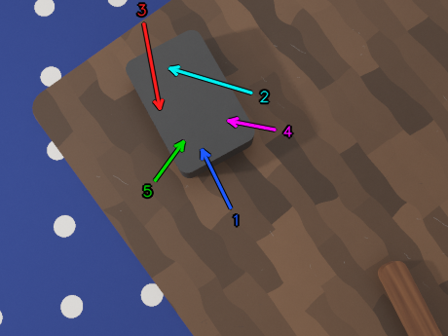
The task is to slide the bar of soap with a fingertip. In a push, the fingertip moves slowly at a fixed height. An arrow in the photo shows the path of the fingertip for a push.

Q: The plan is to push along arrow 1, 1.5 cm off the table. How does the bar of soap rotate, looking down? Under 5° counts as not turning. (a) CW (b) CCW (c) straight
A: c
